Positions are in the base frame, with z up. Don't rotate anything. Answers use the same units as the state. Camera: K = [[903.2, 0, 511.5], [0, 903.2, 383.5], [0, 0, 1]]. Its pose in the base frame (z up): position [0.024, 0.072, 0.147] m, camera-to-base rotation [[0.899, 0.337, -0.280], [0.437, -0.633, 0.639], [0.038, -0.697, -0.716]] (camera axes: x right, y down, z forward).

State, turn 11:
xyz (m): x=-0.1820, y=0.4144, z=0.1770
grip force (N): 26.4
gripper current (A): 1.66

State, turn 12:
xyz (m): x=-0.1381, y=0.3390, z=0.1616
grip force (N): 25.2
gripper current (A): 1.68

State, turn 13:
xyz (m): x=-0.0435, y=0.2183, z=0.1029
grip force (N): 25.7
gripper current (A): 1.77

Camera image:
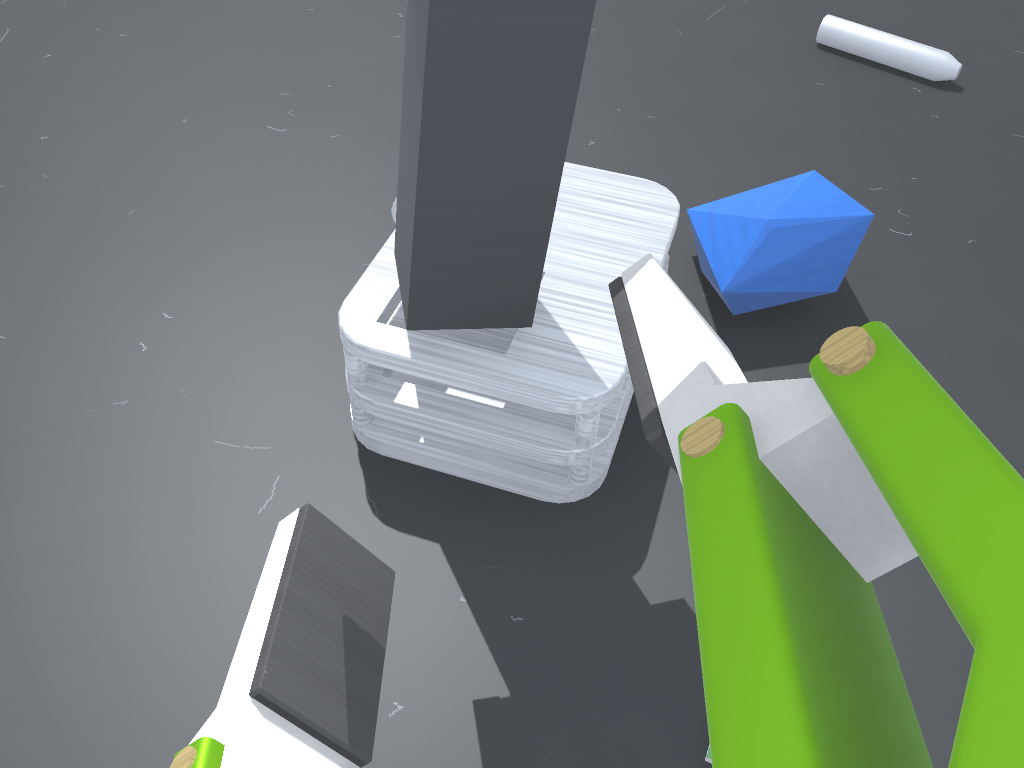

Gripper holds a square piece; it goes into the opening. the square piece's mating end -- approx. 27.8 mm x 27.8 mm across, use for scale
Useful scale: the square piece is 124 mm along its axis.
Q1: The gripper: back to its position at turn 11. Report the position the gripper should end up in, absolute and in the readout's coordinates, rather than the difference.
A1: x=-0.1820, y=0.4144, z=0.1770
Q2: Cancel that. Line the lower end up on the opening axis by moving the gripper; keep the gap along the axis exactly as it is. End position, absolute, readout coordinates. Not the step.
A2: x=-0.0438, y=0.2202, z=0.1029
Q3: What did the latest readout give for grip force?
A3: 25.7 N
